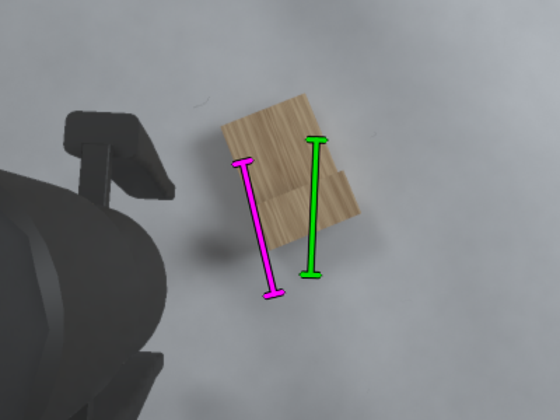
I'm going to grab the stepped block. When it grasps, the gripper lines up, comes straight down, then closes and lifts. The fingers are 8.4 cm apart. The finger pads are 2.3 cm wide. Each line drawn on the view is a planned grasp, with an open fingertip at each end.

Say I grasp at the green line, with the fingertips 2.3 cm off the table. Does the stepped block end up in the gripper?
Yes.
